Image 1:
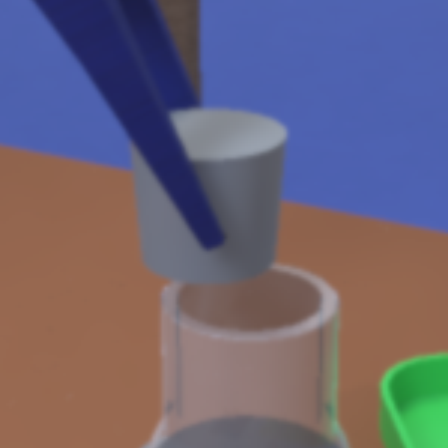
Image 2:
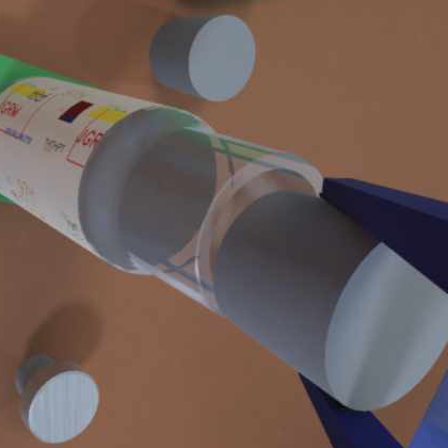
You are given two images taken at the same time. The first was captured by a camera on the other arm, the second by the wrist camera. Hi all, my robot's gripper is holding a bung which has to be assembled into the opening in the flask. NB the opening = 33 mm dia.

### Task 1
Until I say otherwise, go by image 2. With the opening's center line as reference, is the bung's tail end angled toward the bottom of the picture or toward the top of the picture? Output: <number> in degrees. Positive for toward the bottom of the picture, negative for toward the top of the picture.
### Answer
0.0
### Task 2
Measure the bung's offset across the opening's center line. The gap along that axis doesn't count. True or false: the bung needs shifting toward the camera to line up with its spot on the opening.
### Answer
False
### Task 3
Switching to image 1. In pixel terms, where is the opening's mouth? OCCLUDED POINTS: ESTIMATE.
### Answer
[249, 297]
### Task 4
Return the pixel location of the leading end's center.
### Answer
[208, 255]
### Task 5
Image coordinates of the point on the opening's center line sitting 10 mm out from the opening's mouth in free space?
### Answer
[249, 256]
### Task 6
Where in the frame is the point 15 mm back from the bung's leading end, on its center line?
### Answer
[208, 193]
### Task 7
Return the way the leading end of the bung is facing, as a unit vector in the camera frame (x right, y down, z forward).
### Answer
[0.03, 0.94, 0.33]
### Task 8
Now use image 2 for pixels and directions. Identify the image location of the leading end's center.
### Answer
[270, 260]
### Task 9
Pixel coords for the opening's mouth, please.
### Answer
[267, 240]
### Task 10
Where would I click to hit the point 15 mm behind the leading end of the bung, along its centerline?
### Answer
[329, 288]
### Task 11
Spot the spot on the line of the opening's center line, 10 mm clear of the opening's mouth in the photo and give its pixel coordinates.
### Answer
[302, 255]
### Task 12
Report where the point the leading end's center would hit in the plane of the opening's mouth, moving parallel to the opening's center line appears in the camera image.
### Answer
[236, 244]
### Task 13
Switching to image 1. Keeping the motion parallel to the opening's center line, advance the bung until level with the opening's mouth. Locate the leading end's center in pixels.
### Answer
[209, 296]
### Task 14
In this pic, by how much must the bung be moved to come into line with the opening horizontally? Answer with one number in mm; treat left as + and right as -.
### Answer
-9 mm
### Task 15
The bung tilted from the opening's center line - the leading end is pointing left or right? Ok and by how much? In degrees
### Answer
0.0°
